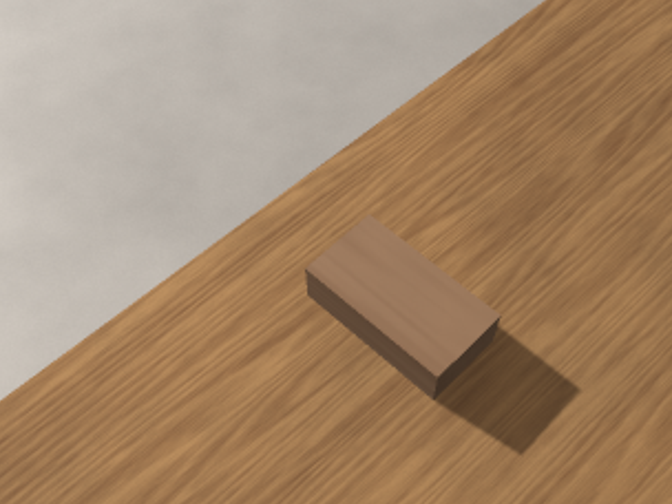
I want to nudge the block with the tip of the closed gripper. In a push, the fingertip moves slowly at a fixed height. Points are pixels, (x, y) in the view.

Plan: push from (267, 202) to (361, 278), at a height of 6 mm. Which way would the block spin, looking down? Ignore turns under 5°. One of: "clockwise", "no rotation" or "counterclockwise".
no rotation
